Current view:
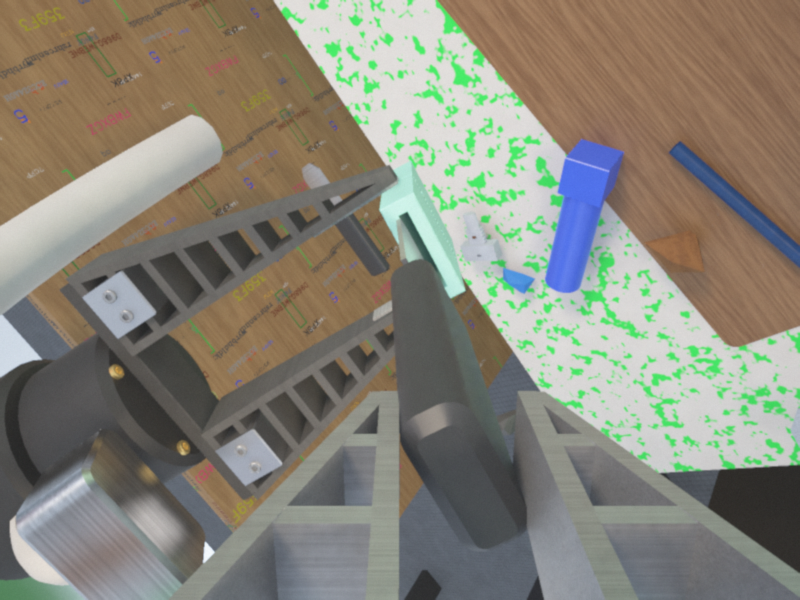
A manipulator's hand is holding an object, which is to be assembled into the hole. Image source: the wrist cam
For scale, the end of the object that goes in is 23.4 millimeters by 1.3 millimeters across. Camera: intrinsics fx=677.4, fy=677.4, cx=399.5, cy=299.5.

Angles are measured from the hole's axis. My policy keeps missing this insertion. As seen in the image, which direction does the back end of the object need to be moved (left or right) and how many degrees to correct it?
Left, 2.1 degrees
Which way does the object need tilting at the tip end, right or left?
Right
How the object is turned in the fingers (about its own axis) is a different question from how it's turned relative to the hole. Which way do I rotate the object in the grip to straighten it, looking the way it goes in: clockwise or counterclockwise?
clockwise
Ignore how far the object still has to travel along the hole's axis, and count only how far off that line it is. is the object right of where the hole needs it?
no
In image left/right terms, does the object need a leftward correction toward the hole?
No
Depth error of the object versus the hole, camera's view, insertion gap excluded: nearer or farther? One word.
nearer
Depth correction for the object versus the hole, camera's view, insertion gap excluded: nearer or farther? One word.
farther
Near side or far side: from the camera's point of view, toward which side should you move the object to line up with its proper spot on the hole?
Far side
